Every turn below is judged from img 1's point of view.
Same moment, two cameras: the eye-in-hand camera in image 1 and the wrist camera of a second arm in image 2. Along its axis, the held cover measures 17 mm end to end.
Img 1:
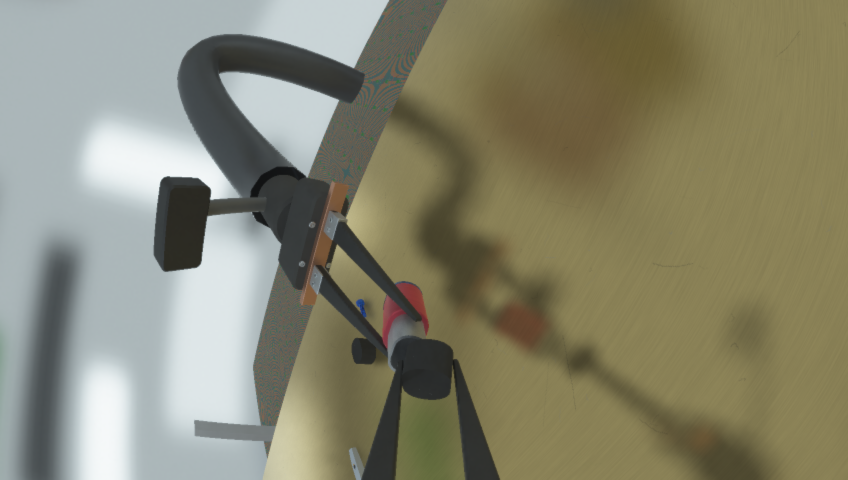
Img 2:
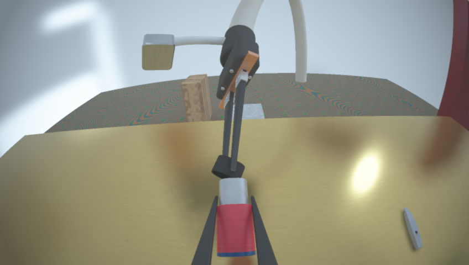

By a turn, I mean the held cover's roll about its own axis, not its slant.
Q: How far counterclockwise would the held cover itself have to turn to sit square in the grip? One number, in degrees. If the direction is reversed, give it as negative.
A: -1
